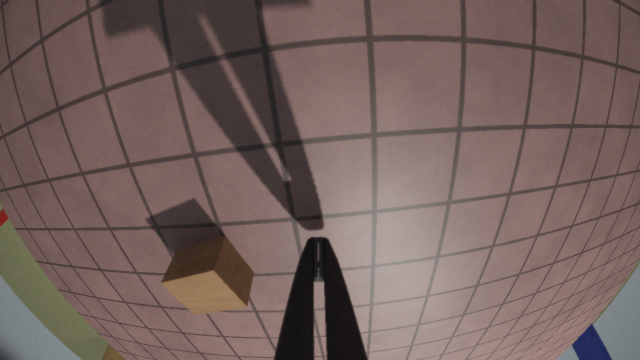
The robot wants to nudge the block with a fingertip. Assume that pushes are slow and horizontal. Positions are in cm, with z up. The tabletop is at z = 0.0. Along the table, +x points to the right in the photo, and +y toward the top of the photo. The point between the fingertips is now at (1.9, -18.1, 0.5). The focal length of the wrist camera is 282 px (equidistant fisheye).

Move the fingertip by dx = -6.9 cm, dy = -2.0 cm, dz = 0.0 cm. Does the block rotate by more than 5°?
Yes.

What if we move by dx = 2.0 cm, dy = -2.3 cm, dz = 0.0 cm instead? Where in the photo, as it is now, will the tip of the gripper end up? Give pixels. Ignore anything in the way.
(348, 264)

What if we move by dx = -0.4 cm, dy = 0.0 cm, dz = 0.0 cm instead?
(311, 239)
